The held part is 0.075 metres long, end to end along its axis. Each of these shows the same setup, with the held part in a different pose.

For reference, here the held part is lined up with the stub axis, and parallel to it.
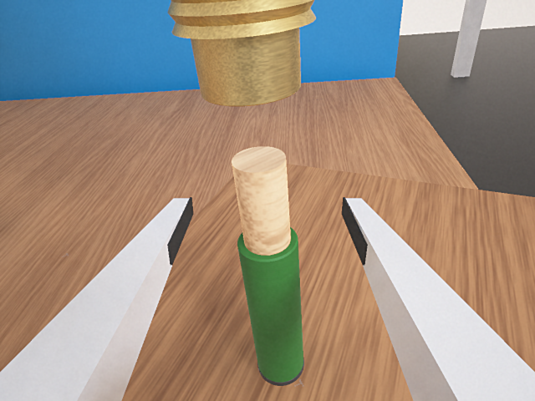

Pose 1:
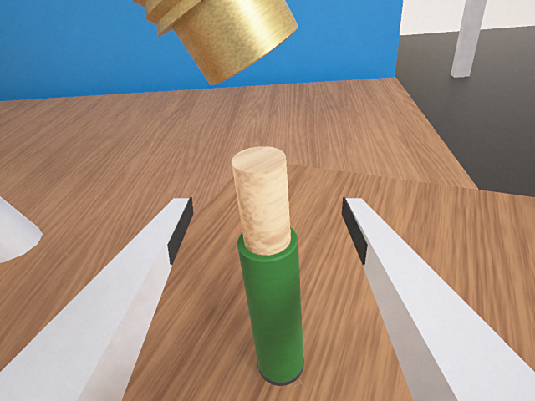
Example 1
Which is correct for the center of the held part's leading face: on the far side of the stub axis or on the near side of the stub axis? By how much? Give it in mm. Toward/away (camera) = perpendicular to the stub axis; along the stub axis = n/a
Far side, 1 mm
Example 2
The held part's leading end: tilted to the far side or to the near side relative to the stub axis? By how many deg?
Near side, 6 deg
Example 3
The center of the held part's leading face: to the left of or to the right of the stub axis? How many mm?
Right, 1 mm
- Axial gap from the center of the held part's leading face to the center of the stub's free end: 30 mm

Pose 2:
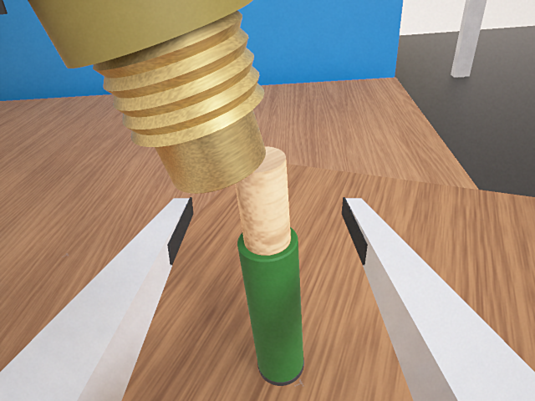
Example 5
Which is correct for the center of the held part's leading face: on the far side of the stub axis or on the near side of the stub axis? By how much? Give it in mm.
Near side, 8 mm
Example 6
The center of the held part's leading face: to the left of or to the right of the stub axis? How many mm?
Left, 12 mm
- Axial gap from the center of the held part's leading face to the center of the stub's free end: 4 mm
